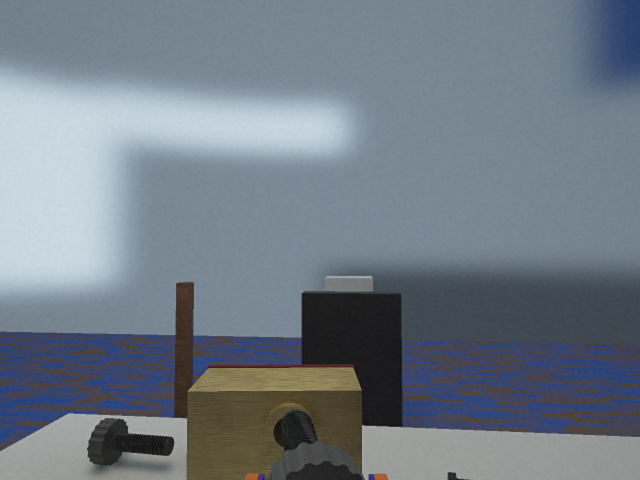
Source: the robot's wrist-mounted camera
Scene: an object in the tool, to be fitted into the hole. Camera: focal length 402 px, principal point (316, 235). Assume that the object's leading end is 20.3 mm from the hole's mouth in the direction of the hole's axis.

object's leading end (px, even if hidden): (296, 424)
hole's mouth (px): (288, 432)
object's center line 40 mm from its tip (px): (307, 469)
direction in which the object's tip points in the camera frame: [-0.17, 0.00, 0.99]
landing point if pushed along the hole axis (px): (297, 408)

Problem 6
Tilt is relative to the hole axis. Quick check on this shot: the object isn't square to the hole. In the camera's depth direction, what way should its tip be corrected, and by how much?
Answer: Away from the camera, 2°

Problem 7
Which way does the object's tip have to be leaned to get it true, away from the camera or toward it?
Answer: Away

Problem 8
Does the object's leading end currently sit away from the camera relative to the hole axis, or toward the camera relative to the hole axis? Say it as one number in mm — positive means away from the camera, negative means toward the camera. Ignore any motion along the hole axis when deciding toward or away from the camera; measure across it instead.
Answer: -13.2

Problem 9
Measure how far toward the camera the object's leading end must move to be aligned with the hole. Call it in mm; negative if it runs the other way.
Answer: -13.2

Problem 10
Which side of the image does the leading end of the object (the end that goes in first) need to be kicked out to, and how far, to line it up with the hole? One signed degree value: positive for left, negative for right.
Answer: -9°

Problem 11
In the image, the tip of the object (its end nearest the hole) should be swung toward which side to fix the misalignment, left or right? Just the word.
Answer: right
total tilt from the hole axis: 9°
